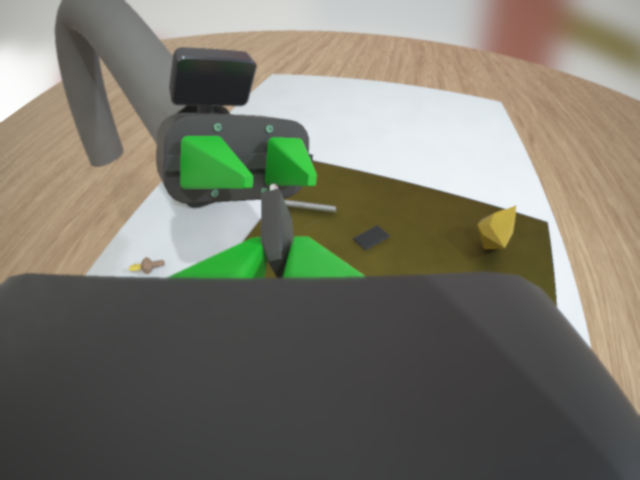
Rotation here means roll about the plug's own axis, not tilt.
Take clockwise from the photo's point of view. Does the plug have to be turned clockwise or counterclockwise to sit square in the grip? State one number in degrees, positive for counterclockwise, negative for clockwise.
-13

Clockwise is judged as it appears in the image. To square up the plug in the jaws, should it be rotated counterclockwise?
No
